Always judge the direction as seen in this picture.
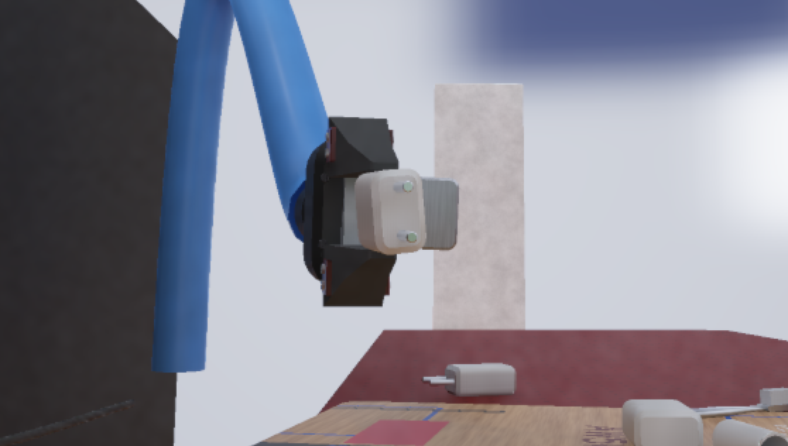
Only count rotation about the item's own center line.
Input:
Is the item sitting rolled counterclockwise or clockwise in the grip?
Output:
counterclockwise
